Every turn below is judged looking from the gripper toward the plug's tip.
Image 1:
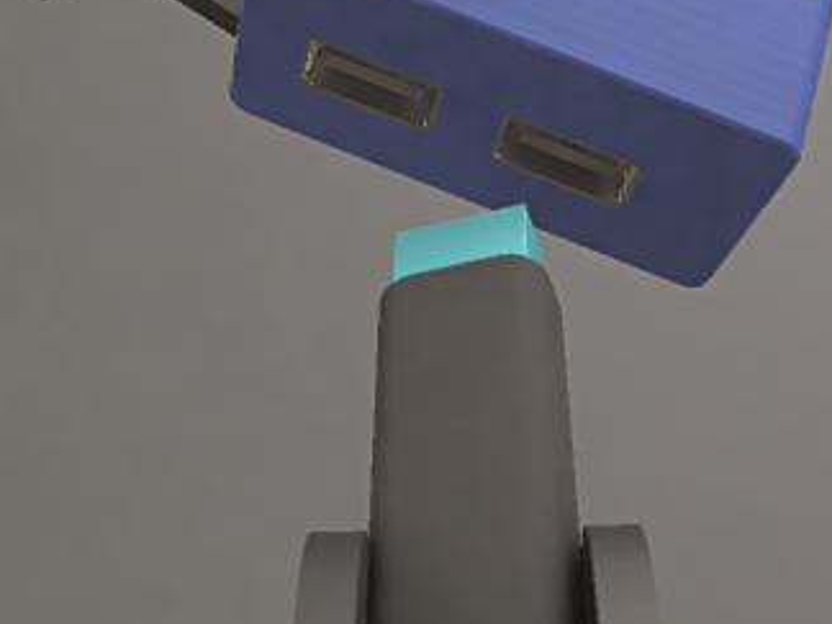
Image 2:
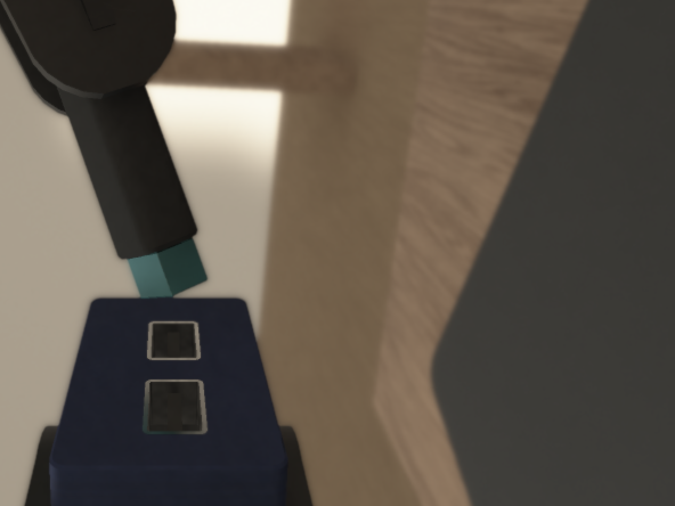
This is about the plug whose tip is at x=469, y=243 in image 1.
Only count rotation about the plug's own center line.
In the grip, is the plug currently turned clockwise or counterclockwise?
counterclockwise

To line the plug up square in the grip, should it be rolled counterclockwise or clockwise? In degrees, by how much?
15.5° clockwise
